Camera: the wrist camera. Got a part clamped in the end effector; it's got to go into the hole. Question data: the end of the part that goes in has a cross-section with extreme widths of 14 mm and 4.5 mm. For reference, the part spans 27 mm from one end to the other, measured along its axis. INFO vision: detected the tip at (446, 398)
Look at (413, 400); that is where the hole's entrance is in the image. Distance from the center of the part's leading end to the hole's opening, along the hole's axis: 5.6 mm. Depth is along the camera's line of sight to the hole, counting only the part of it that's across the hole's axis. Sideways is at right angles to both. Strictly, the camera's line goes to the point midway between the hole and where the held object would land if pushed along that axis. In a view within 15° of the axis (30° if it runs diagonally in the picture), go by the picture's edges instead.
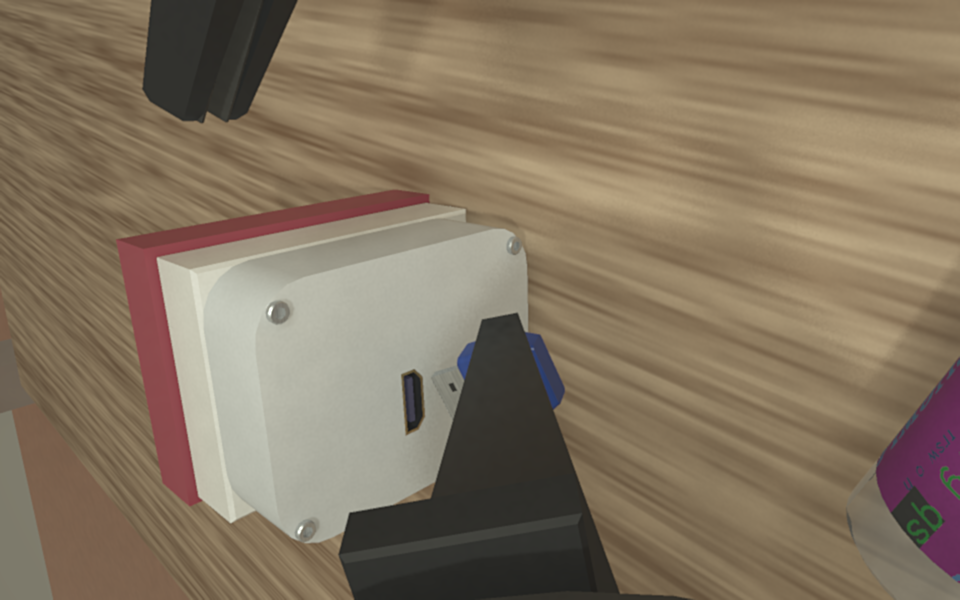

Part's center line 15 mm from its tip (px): (501, 382)
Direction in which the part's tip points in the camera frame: [-0.86, 0.29, 0.41]
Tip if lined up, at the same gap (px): (429, 407)
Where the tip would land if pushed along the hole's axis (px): (430, 391)

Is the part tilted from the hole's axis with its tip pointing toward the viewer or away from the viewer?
Toward

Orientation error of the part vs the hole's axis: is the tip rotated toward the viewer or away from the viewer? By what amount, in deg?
7° toward

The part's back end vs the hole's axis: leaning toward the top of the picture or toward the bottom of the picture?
Up

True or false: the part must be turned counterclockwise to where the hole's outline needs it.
False

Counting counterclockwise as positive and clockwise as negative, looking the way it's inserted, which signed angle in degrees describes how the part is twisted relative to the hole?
11°

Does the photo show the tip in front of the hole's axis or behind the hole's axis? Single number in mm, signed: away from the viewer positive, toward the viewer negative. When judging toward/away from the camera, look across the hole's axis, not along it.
4.0

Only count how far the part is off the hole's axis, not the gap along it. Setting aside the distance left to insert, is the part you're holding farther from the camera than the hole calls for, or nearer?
Farther
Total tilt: 33°
